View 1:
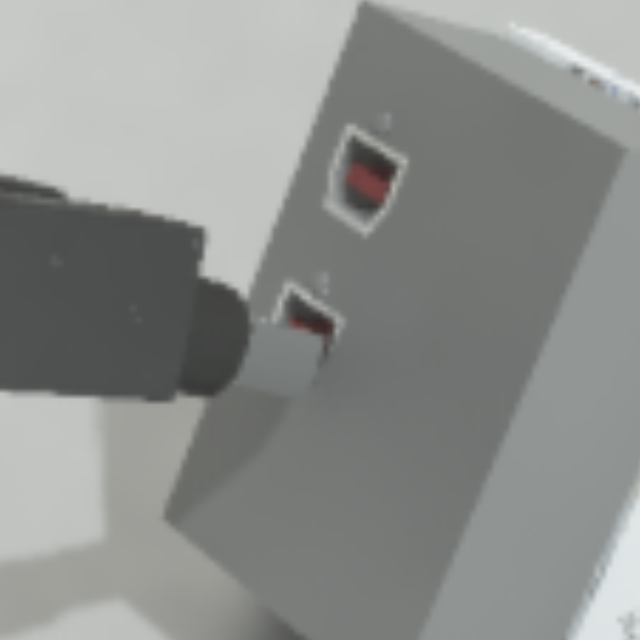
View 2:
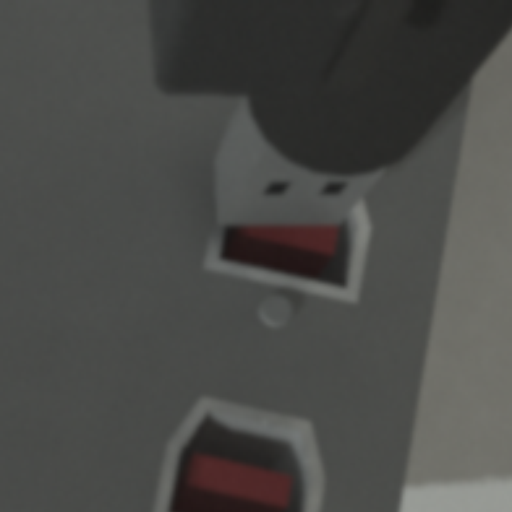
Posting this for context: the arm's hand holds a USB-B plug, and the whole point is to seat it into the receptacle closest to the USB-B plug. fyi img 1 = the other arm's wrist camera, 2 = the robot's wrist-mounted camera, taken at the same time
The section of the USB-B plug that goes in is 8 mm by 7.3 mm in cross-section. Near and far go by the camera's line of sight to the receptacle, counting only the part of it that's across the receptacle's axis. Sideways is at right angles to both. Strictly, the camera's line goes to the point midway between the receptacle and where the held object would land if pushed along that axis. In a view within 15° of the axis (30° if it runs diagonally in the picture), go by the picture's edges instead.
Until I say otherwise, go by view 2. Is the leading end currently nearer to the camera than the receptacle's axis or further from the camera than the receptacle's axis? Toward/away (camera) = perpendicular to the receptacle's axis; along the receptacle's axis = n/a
further

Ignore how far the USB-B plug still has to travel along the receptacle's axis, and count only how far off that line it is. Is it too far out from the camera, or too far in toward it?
Too far out from the camera, 1.4 mm.

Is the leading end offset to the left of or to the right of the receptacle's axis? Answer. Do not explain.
left

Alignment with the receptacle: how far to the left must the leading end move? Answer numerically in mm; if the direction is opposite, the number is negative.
-2.6

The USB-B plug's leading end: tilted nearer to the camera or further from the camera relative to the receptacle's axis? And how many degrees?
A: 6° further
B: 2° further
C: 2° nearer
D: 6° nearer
A

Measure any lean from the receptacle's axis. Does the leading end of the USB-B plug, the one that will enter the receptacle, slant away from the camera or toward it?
away

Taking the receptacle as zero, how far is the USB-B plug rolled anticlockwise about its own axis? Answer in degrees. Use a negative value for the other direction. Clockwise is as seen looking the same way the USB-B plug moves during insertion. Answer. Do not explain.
14

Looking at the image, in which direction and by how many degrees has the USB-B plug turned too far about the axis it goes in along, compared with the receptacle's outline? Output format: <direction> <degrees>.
counterclockwise 14
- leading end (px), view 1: [292, 362]
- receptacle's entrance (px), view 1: [300, 338]
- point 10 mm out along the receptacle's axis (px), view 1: [232, 330]
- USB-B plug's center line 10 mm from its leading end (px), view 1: [226, 345]
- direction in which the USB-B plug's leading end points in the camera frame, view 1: [0.60, 0.16, 0.78]
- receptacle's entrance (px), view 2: [292, 223]
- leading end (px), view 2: [275, 172]
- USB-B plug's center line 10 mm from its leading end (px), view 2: [325, 99]
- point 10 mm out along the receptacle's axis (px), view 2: [344, 137]
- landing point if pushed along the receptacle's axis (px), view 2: [266, 189]
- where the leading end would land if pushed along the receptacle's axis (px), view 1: [305, 363]

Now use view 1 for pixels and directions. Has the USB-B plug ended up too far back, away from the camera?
No
